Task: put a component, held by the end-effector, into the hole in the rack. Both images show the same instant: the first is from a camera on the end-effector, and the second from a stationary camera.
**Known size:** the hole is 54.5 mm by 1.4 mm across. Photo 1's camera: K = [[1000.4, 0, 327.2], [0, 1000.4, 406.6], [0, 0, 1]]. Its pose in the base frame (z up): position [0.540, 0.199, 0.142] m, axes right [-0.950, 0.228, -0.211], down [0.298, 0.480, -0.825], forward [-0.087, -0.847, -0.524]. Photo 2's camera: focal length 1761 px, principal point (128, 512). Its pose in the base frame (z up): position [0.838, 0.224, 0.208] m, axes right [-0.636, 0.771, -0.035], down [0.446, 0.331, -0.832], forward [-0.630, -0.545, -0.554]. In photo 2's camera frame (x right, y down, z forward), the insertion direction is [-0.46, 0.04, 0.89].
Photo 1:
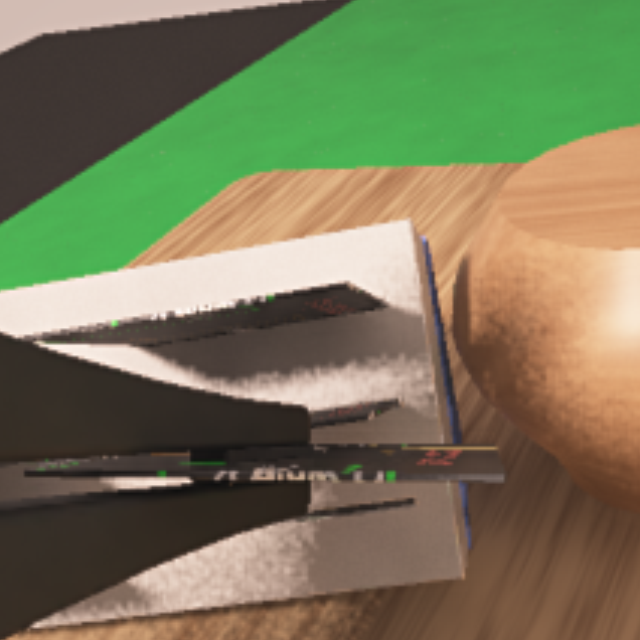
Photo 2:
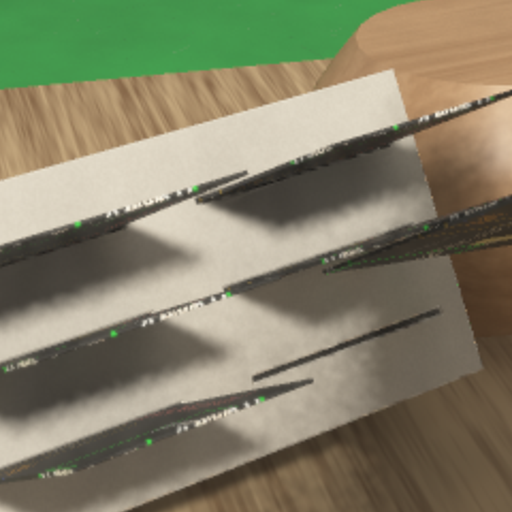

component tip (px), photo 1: (353, 445)
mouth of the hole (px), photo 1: (284, 518)
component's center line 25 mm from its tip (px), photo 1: (335, 451)
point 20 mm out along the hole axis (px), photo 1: (263, 535)
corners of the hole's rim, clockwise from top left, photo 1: (164, 530), (409, 498), (411, 505), (165, 537)
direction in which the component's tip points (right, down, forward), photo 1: [0.15, 0.00, 0.99]
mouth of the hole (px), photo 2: (349, 343)
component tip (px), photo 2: (419, 257)
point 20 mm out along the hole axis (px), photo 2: (402, 332)
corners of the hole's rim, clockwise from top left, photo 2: (255, 375), (436, 308), (438, 314), (257, 381)
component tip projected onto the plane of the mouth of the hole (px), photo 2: (393, 264)
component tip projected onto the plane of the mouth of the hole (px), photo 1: (360, 441)
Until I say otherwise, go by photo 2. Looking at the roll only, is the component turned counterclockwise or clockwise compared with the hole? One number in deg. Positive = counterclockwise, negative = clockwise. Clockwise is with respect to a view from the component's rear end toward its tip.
-8
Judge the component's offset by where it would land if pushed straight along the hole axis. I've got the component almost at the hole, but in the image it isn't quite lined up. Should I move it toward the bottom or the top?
bottom
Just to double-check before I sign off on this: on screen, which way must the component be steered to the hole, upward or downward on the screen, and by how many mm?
Downward, 15.0 mm
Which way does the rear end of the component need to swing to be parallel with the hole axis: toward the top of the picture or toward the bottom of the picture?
down
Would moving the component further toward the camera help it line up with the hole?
Yes
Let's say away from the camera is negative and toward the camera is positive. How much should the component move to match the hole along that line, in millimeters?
+16.9 mm
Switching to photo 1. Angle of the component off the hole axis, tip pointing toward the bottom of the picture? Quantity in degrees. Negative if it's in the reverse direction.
3
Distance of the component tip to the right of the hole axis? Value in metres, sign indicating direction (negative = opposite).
0.0158
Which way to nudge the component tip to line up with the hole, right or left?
left
